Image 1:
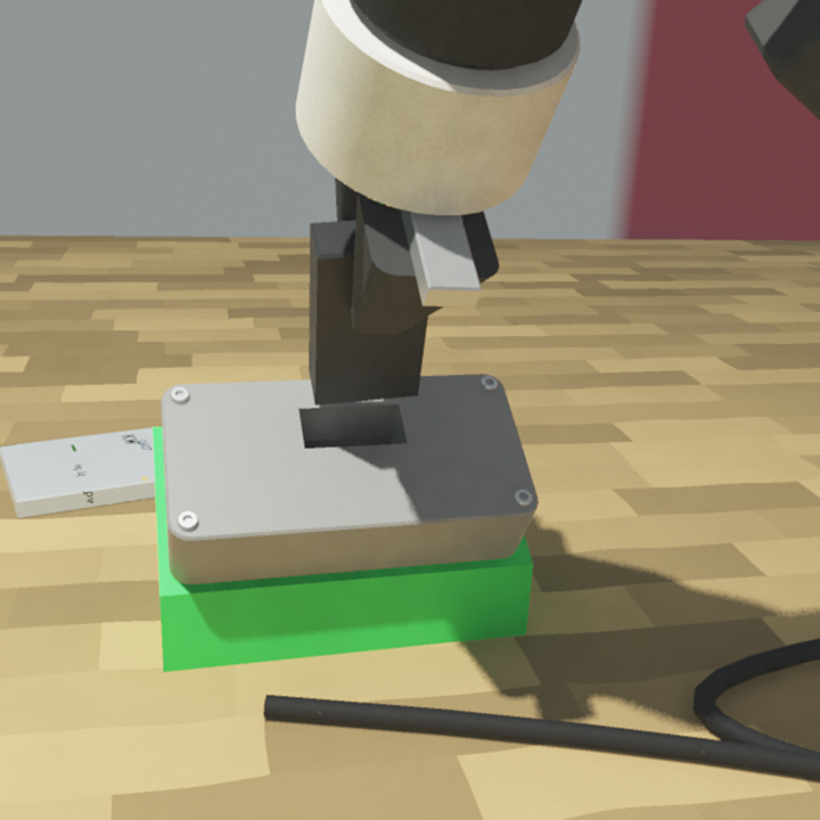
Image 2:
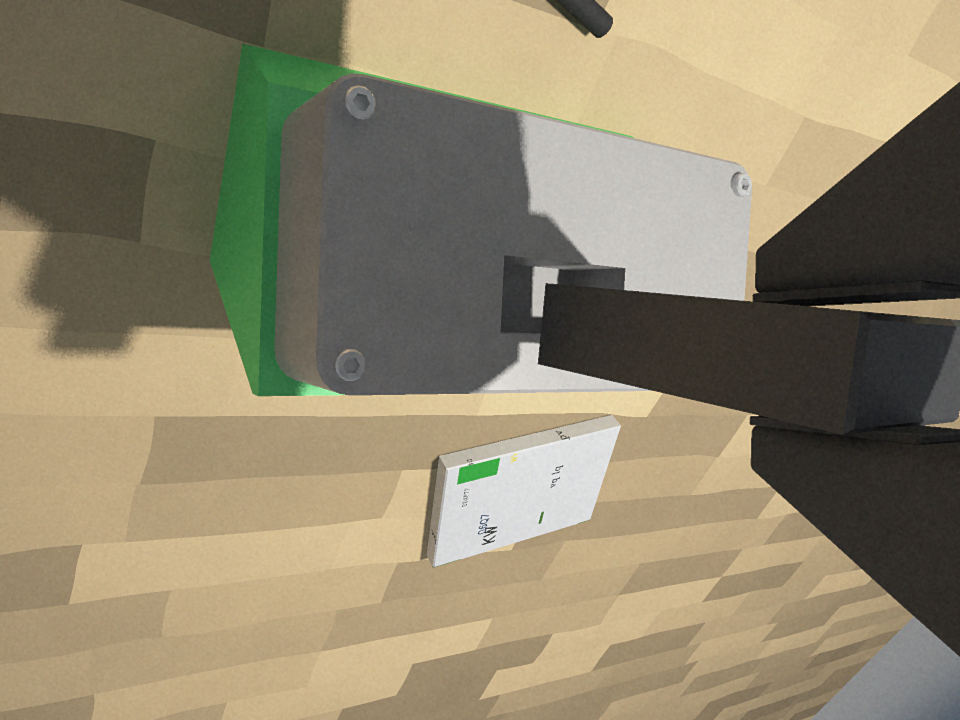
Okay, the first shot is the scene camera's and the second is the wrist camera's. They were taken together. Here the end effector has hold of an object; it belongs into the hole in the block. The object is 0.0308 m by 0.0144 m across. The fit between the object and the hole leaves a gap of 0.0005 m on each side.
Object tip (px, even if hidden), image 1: (362, 384)
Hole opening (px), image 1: (352, 426)
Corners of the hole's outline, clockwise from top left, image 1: (298, 408), (398, 404), (407, 443), (304, 448)
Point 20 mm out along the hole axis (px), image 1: (361, 384)
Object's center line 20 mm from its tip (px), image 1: (366, 337)
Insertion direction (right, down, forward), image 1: [-0.17, 0.61, 0.77]
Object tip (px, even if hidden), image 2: (600, 326)
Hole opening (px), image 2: (566, 299)
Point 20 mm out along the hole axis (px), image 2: (634, 299)
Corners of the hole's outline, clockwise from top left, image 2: (504, 255), (625, 268), (621, 338), (500, 333)
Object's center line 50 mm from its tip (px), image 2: (865, 365)
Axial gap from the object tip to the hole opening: 13 mm
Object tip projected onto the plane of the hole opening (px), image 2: (556, 323)
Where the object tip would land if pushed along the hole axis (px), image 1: (357, 412)

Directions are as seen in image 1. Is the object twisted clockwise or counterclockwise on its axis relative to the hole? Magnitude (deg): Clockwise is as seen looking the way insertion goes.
0°

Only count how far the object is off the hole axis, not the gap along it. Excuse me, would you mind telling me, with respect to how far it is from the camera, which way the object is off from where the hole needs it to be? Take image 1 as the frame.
Too far from the camera

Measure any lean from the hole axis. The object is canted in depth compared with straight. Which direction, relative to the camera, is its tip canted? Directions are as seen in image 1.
Toward the camera

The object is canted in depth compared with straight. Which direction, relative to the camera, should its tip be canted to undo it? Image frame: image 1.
Away from the camera

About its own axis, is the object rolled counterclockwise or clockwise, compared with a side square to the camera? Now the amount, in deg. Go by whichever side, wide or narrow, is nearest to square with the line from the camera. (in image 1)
Counterclockwise, 12°

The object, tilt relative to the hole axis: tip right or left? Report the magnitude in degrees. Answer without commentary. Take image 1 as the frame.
Right, 5°
